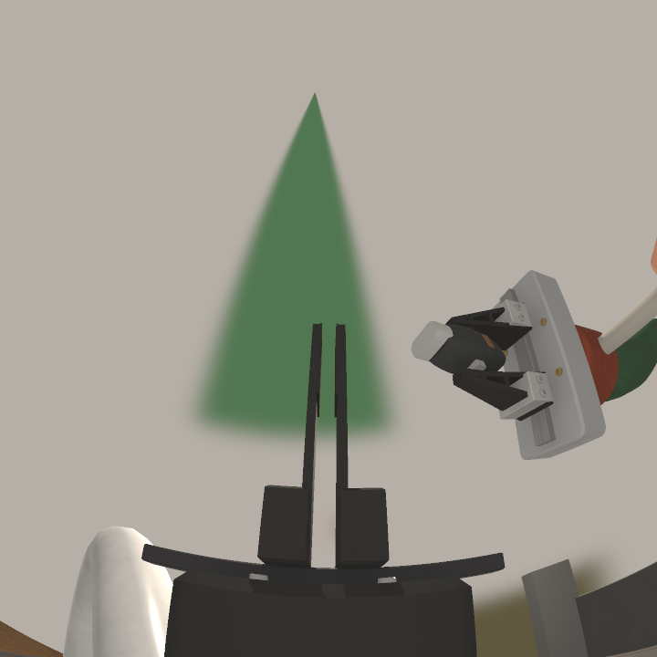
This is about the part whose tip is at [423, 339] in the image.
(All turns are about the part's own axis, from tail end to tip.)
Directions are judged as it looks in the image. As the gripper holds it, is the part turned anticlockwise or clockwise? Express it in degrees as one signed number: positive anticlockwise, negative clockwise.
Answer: 17.2
